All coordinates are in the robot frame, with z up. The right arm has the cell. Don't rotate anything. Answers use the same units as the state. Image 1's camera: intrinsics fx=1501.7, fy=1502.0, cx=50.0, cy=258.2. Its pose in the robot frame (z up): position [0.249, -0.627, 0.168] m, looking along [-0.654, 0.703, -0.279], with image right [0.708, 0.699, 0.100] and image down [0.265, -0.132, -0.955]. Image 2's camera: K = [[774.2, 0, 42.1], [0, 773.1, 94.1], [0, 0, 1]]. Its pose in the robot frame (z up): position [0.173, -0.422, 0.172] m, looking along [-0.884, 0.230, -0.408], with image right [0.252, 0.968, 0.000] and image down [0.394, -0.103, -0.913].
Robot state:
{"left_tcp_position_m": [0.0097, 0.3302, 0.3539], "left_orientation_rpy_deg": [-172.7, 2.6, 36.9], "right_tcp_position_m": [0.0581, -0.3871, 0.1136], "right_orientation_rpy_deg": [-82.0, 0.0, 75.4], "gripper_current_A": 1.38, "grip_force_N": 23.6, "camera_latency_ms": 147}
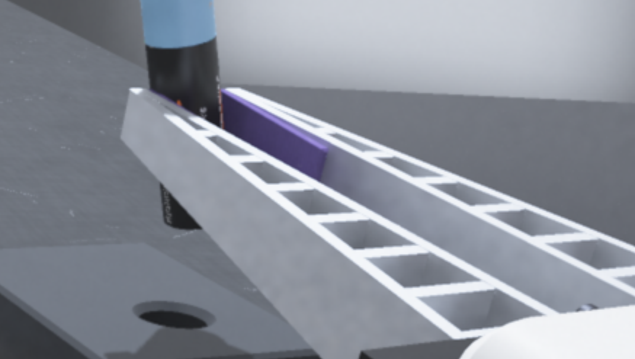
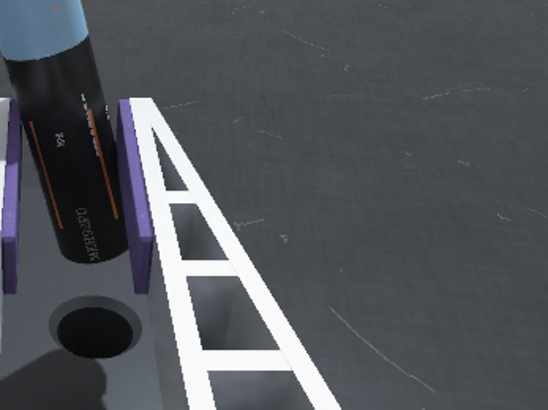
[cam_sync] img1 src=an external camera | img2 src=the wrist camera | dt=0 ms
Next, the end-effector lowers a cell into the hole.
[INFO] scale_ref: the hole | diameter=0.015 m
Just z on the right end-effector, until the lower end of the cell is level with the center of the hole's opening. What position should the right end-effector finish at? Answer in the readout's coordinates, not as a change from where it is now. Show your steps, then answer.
Now at [0.0581, -0.3871, 0.1136]
Move by [0.0000, 0.0000, -0.0228]
x: 0.0581 + 0.0000 = 0.0581
y: -0.3871 + 0.0000 = -0.3871
z: 0.1136 - 0.0228 = 0.0908
Answer: [0.0581, -0.3871, 0.0908]

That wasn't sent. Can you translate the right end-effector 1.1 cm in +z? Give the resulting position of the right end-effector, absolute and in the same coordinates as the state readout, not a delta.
[0.0581, -0.3871, 0.1246]
